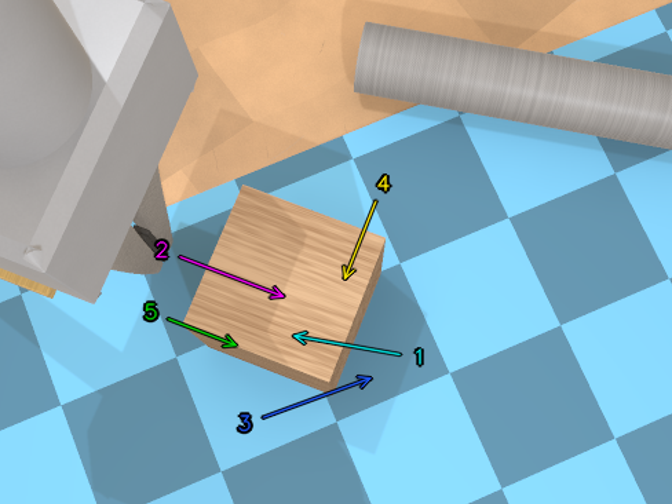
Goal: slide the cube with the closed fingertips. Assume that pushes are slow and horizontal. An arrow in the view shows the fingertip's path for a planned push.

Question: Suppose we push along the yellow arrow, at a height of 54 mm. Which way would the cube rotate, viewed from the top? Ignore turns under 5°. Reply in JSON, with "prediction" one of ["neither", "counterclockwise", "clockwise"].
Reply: {"prediction": "clockwise"}
